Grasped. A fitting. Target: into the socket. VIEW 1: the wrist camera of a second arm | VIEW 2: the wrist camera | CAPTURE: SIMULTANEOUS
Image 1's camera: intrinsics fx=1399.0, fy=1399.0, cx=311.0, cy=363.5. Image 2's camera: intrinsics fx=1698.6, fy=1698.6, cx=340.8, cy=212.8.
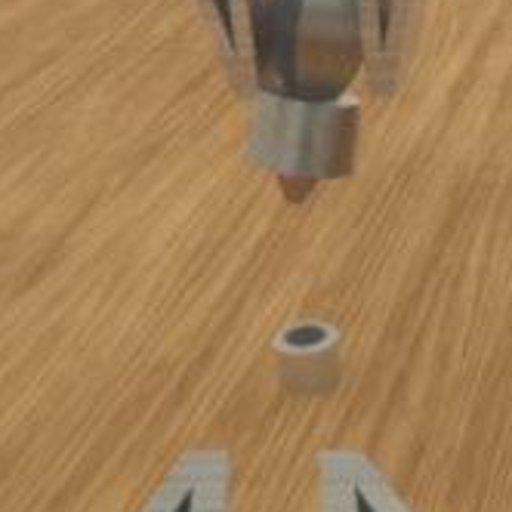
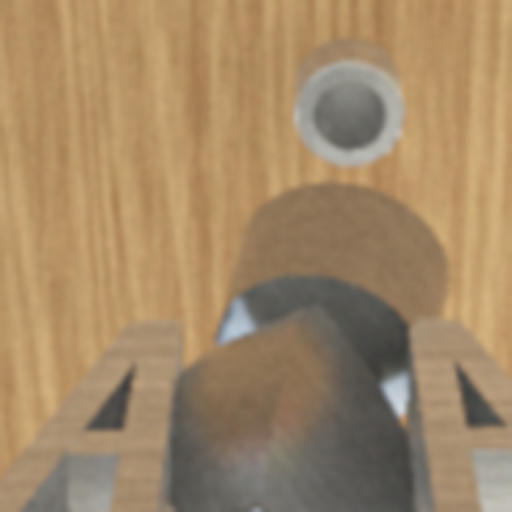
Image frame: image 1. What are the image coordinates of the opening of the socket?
(305, 335)

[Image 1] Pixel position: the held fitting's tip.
(293, 201)

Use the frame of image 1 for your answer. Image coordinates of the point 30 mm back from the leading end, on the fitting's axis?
(317, 39)

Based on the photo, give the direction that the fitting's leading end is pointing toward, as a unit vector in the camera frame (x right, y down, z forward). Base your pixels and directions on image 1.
[-0.14, 0.93, 0.34]

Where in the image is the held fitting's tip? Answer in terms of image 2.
(355, 228)

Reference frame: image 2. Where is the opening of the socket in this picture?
(350, 116)

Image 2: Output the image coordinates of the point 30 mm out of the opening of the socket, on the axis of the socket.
(358, 216)

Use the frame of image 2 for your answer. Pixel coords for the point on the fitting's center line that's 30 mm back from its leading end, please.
(297, 433)

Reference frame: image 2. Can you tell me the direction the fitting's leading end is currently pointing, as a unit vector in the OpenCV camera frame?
[0.17, -0.57, 0.80]

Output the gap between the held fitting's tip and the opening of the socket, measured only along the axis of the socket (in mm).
27 mm

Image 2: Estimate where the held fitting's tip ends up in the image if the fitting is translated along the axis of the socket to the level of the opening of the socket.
(348, 135)

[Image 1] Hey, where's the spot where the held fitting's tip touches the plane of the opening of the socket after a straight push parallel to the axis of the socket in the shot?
(309, 330)

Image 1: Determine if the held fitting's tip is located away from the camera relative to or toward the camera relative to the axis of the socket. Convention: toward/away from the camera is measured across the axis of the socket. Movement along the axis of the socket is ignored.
Away

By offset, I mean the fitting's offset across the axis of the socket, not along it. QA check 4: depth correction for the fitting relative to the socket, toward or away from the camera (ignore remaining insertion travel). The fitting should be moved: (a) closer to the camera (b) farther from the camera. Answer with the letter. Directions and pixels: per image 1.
a

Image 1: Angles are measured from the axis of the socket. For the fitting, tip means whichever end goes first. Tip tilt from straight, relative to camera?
9° toward the camera.

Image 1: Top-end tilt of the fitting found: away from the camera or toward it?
The top end is tilted 9° away from the camera.

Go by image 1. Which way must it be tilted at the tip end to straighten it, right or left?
right

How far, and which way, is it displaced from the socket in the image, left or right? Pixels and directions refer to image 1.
1 mm right

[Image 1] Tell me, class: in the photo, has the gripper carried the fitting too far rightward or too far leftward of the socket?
It has carried it too far rightward.

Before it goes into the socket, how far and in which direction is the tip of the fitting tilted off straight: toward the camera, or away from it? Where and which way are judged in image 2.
12° toward the camera

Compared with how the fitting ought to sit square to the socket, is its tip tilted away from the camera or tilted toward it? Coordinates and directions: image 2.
Toward it
